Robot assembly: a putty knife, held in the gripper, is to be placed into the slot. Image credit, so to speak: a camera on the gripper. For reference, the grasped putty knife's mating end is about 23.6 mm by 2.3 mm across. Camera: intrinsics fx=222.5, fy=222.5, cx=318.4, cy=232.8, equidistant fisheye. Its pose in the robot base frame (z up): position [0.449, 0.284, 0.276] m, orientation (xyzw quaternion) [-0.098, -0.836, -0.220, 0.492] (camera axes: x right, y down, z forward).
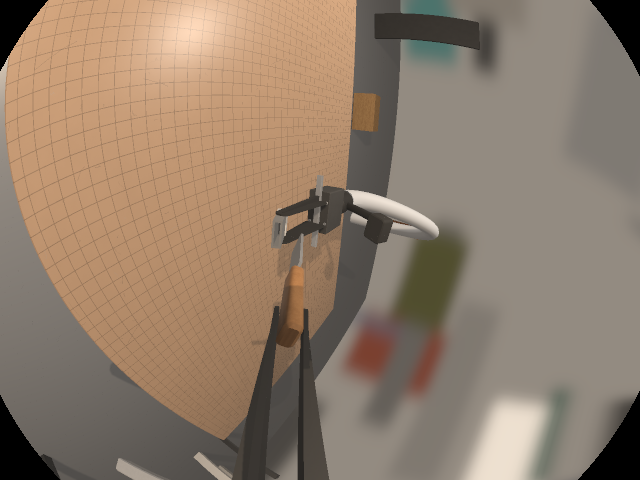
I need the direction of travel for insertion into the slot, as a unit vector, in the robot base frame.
[-0.83, 0.19, -0.53]

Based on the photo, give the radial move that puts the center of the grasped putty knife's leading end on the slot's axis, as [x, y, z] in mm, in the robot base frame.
[12.5, -2.1, -20.4]

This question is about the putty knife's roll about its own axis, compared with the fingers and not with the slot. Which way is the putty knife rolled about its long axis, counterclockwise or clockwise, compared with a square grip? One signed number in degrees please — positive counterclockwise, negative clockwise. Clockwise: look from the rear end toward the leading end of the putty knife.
-19

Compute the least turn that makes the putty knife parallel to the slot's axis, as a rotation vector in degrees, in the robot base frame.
[0, 0, 0]

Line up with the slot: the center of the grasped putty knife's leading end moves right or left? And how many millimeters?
23.7 mm left

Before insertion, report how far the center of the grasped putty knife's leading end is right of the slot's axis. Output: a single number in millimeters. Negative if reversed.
23.7

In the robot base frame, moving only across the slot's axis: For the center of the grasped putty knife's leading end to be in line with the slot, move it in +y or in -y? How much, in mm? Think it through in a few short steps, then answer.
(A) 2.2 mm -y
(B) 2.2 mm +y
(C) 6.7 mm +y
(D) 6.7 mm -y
Move right ≈ -23.7 mm, along [-0.48, 0.24, 0.84]
Move away from the camera ≈ 3.7 mm, along [0.28, 0.95, -0.10]
y: -23.7 × 0.24 + 3.7 × 0.95 = -2.2 mm
Final answer: A

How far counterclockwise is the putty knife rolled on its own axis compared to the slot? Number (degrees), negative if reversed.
-19

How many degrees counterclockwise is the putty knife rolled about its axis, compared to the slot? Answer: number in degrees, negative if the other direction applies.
-19

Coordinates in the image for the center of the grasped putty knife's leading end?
(297, 241)

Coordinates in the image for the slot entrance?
(276, 234)

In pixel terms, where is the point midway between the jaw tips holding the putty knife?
(290, 312)

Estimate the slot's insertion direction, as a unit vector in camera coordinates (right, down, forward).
[-0.06, -0.29, 0.95]

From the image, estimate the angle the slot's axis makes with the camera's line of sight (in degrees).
19

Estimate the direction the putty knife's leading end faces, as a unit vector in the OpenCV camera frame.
[-0.05, -0.30, 0.95]

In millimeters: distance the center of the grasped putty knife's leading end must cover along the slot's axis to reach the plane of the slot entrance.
Unclear from this far: probably 6 to 31 mm. A closer look would settle it.

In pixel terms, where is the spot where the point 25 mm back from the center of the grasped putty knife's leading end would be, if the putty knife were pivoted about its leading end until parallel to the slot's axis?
(296, 250)

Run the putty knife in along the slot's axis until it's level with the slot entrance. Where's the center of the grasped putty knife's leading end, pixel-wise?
(298, 237)
